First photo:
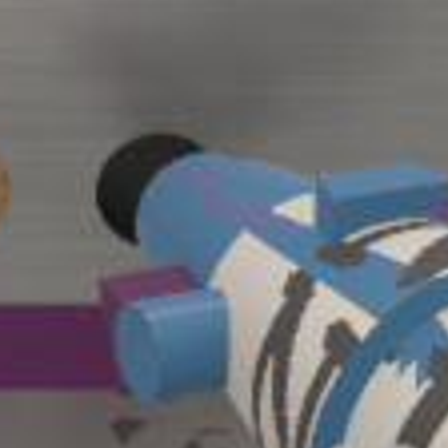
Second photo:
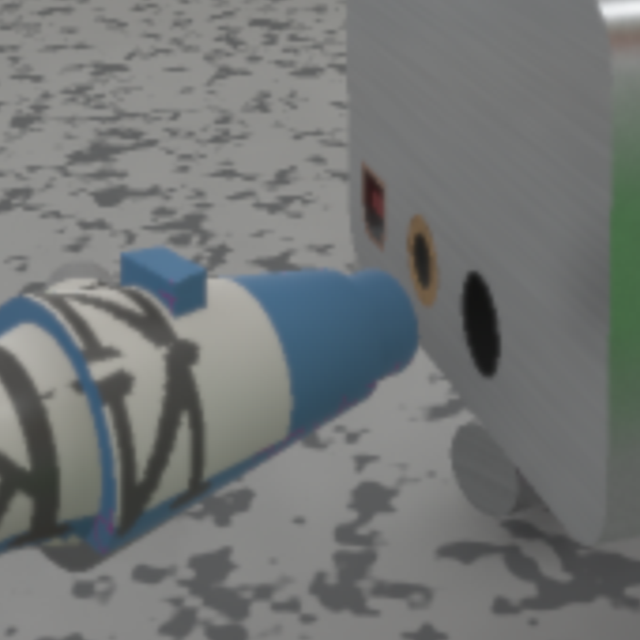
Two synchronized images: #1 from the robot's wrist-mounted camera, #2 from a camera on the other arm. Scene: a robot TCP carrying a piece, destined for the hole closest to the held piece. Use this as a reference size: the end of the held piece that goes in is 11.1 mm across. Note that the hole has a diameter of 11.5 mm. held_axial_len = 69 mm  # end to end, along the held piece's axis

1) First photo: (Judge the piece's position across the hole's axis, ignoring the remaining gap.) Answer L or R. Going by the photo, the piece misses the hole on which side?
R
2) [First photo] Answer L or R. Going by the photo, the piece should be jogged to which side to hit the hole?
L
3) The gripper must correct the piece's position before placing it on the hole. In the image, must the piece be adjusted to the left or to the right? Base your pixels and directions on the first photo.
To the left
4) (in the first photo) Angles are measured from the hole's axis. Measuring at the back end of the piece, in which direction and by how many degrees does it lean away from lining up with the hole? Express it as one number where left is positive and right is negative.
-21°
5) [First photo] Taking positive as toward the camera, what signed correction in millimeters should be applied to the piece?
-2 mm
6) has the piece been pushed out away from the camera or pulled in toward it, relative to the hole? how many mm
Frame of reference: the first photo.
pulled in toward the camera, 2 mm
